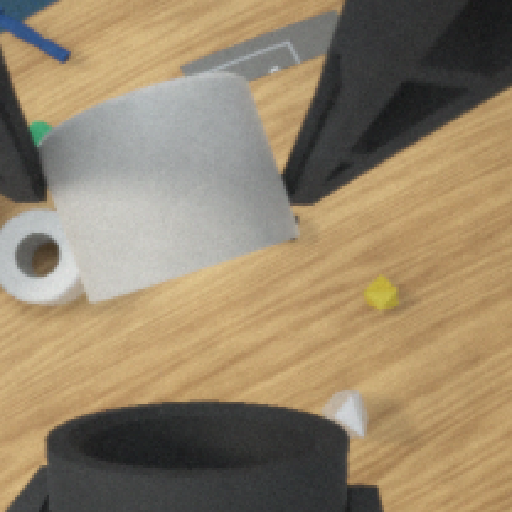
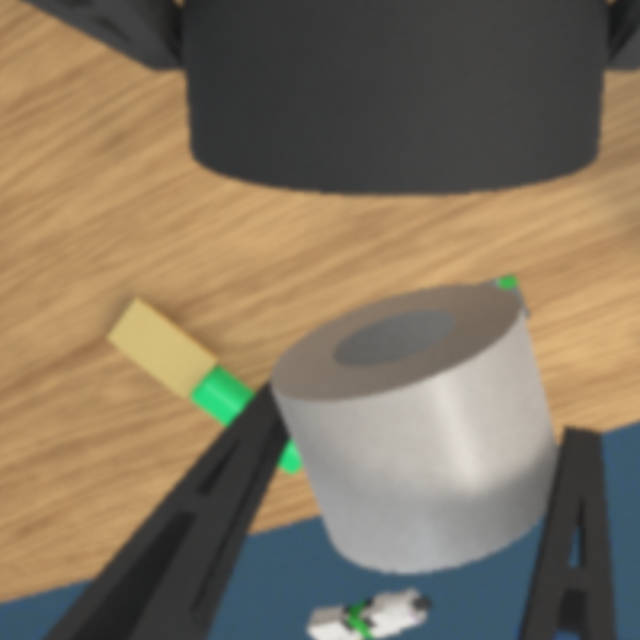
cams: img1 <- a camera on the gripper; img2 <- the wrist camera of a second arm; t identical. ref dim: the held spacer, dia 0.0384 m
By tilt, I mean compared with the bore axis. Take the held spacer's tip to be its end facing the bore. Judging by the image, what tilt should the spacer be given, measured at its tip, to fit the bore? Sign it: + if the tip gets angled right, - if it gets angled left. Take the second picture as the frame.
16.8°
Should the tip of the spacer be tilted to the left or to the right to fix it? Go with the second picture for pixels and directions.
The tip should be tilted to the right.
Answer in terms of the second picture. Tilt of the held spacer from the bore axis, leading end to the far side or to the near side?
far side
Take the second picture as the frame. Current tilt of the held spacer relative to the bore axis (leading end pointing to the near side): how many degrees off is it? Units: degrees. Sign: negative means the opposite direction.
-4.5
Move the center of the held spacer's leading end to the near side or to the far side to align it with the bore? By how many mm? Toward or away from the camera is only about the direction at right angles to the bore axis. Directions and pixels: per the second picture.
0 mm
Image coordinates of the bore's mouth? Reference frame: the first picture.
[196, 431]
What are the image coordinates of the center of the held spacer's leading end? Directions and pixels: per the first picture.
[194, 267]
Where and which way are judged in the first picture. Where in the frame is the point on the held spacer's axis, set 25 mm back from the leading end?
[147, 133]
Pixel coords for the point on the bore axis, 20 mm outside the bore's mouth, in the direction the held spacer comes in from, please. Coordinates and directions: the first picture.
[195, 322]
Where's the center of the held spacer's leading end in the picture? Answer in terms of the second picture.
[393, 336]
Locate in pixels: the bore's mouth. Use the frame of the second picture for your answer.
[394, 137]
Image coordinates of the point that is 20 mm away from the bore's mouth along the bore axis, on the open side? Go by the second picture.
[394, 273]
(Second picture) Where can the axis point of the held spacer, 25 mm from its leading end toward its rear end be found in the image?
[439, 479]
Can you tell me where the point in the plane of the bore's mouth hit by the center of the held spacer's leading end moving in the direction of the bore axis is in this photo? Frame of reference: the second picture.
[393, 138]
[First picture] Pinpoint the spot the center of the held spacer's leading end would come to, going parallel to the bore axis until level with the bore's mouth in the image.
[197, 432]
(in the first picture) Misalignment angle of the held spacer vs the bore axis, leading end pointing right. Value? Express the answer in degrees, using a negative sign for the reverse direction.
17.3
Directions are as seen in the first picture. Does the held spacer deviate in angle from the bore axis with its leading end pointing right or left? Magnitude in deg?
right, 17.3°
